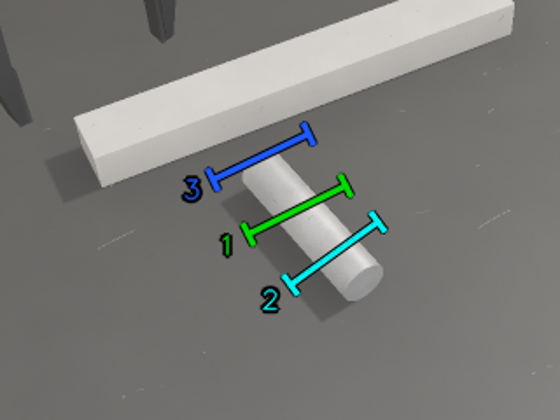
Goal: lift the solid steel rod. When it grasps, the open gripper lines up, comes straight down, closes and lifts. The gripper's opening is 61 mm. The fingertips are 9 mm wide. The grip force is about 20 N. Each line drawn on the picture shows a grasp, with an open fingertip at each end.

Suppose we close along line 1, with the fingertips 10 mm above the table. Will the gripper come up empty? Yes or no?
No
